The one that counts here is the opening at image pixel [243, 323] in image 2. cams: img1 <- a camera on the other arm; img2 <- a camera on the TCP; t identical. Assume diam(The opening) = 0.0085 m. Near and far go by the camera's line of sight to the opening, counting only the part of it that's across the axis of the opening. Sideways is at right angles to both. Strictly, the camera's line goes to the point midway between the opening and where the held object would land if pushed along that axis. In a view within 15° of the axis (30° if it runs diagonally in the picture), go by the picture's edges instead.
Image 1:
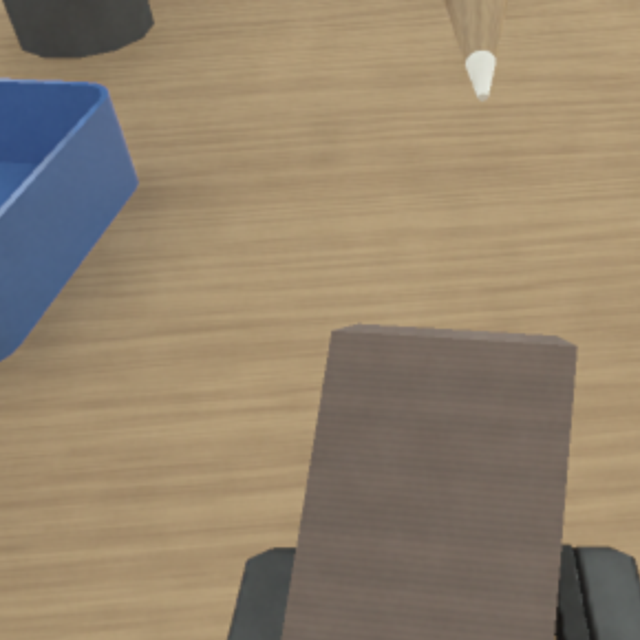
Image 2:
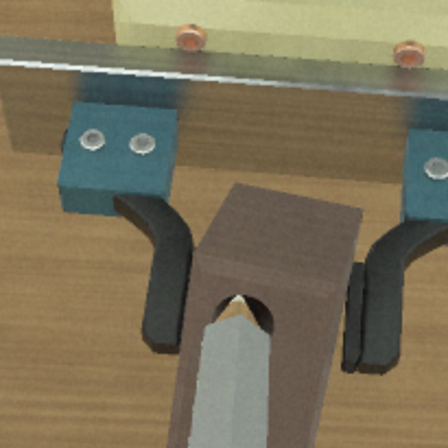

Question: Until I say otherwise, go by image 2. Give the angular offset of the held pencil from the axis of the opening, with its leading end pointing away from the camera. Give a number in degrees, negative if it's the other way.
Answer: 4
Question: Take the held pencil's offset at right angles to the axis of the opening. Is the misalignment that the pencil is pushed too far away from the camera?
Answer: No
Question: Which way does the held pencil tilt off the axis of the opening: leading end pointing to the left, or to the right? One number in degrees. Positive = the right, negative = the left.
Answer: -8
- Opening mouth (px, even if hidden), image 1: (478,364)
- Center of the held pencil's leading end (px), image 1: (482,97)
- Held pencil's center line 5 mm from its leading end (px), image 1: (479,44)
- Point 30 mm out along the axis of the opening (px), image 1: (509,86)
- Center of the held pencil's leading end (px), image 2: (238,298)
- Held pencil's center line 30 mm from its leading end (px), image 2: (228,427)
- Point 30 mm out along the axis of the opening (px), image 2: (191,439)
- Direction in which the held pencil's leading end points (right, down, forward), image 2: [0.08, -0.44, 0.90]
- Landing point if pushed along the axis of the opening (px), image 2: (265,242)
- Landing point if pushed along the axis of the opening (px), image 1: (459,290)
